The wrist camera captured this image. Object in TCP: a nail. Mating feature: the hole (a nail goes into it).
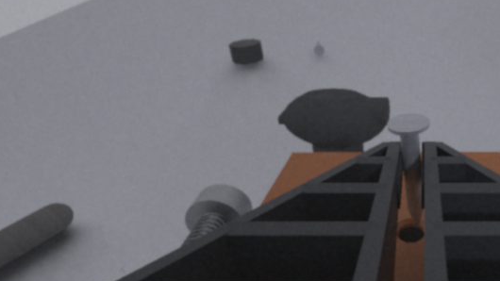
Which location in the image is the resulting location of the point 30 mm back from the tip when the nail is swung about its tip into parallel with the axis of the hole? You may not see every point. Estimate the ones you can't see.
(414, 132)

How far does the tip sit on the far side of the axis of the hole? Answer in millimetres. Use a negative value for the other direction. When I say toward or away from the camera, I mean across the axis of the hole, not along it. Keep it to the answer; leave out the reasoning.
0.0

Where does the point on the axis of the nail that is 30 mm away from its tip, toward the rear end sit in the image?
(409, 131)

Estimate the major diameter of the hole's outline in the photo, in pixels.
27 px

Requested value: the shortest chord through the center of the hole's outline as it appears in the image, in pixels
19 px

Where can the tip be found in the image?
(417, 226)

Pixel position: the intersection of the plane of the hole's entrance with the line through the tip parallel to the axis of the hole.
(417, 229)

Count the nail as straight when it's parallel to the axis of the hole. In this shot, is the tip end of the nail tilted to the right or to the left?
It's tilted to the right.
